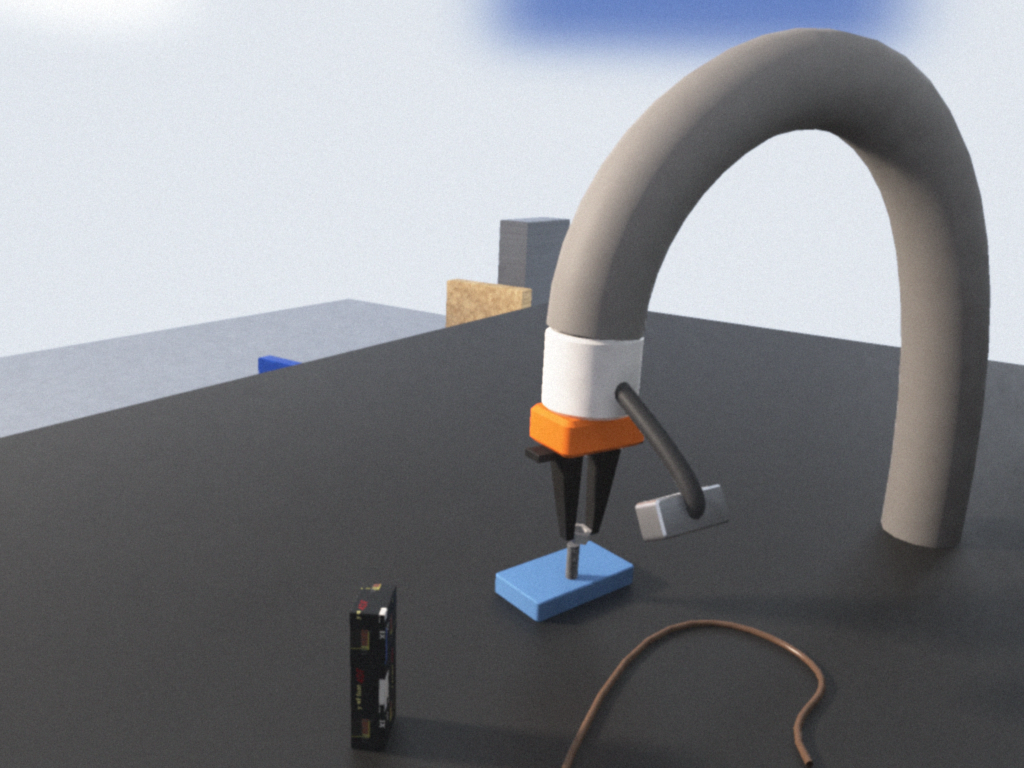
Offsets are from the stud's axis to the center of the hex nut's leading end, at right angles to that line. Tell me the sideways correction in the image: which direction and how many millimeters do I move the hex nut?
Left, 2.8 mm
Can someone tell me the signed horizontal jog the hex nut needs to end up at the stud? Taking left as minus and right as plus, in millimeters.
-2.8 mm
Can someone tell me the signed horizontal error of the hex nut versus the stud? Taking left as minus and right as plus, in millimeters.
+2.8 mm
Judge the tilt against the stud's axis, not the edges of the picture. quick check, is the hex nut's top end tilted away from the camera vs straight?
no
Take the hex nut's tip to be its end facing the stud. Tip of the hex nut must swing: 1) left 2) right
2
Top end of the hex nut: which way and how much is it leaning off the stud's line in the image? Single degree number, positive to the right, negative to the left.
9°
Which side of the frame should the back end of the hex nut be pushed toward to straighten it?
Left
